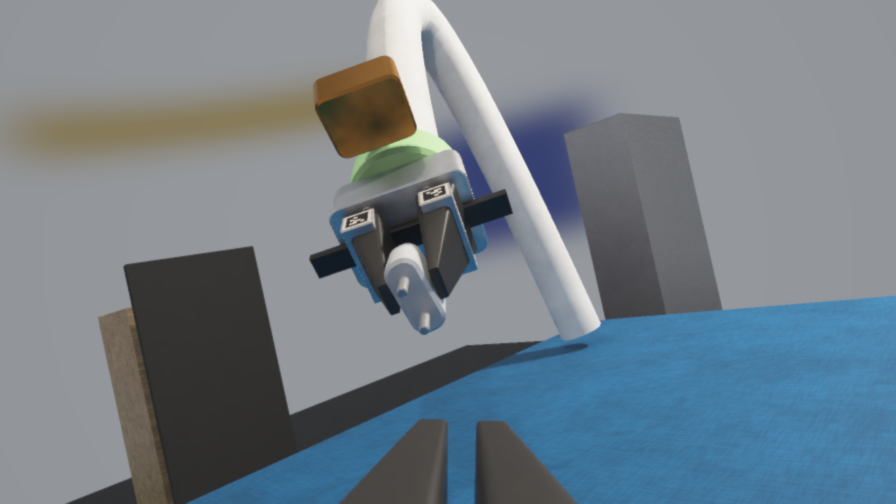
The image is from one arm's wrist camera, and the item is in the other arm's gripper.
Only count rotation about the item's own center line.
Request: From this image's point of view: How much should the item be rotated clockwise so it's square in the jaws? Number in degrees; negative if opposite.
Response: 9
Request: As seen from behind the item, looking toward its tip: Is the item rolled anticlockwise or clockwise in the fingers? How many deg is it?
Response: Clockwise, 9 degrees
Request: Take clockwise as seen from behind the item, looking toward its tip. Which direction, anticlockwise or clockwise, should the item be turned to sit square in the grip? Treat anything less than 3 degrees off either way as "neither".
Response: Anticlockwise
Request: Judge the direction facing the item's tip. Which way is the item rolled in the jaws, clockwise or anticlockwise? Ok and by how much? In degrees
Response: Anticlockwise, 9 degrees
